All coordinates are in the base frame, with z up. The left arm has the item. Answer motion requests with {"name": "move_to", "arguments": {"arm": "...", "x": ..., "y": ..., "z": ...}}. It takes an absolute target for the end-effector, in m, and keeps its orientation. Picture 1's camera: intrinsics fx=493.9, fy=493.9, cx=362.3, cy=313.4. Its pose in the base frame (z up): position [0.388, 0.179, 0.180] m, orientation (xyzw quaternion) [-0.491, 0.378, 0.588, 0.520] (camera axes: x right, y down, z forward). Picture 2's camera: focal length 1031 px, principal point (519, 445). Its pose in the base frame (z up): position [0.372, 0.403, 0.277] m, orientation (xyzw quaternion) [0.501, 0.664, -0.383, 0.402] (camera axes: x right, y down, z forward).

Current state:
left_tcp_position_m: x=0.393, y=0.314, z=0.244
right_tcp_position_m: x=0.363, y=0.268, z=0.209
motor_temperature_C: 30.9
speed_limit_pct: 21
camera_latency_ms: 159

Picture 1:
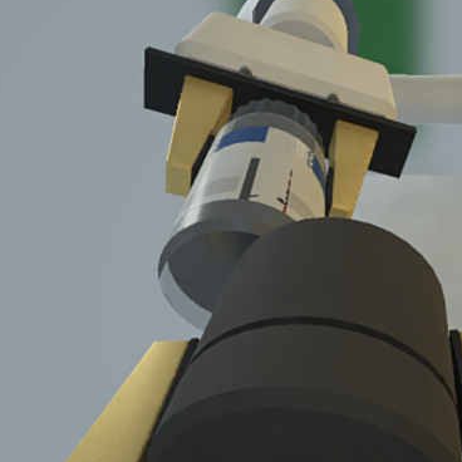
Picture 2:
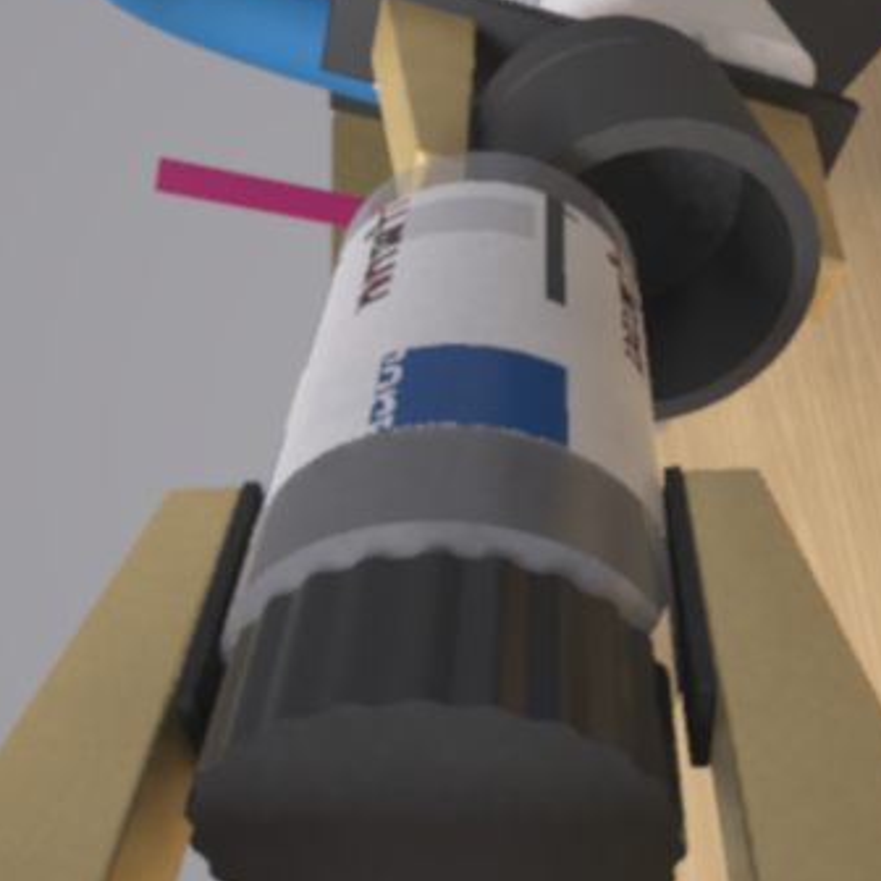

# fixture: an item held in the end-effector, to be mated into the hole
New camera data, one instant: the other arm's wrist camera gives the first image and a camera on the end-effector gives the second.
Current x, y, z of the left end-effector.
x=0.393, y=0.314, z=0.244

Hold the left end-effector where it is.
{"name": "move_to", "arguments": {"arm": "left", "x": 0.393, "y": 0.314, "z": 0.244}}
